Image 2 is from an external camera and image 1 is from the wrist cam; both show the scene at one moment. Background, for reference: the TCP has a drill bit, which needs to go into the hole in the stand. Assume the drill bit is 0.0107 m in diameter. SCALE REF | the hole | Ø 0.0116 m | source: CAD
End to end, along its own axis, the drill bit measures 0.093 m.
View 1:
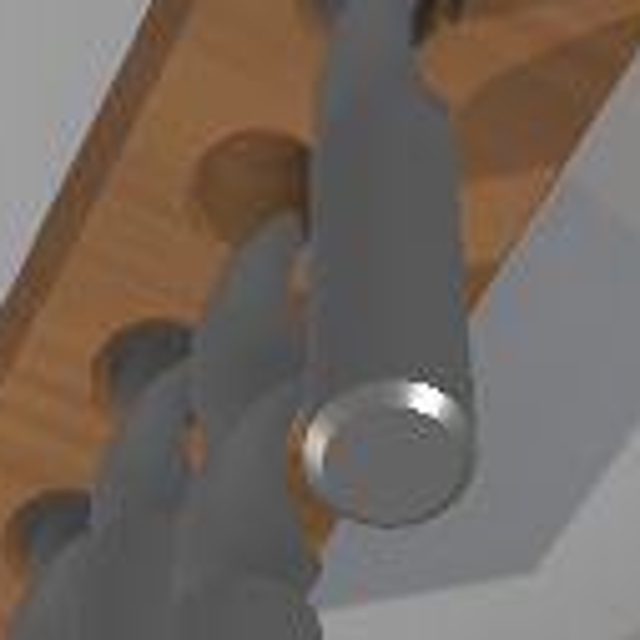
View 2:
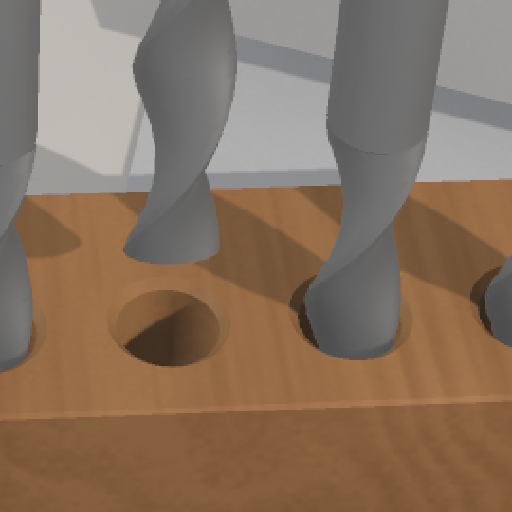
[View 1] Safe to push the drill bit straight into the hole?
Yes. It's lined up and straight, so push it straight in.
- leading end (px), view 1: (262,262)
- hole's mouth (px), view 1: (265,202)
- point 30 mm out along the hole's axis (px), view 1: (256,382)
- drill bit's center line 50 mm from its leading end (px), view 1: (245,617)
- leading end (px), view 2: (171,248)
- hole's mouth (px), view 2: (168,320)
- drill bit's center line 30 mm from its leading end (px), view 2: (186,35)
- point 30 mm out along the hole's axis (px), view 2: (183,118)
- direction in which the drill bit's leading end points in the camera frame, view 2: [-0.01, 0.80, 0.61]
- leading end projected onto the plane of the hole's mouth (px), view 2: (166,321)
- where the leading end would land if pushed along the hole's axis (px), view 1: (266,198)
